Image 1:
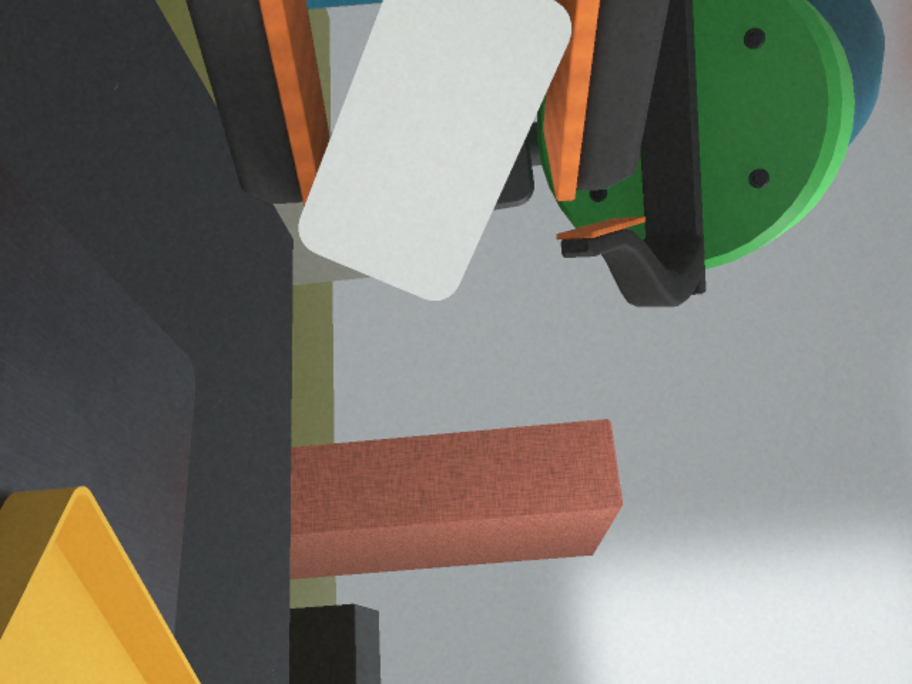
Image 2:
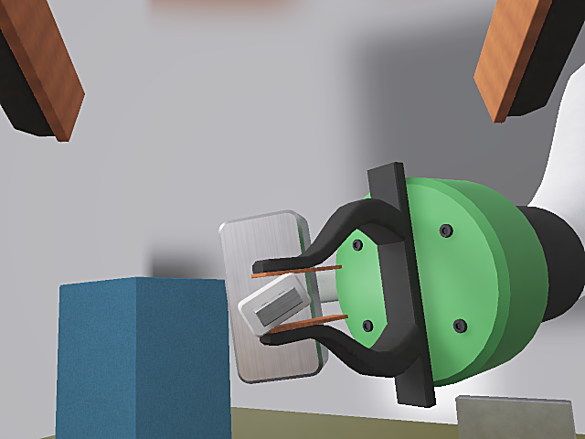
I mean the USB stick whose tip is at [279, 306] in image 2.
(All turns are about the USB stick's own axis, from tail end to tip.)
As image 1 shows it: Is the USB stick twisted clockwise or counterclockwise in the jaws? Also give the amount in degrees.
26.0 degrees clockwise
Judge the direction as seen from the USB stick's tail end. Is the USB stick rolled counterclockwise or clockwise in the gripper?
Clockwise
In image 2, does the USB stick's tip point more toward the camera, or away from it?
Toward
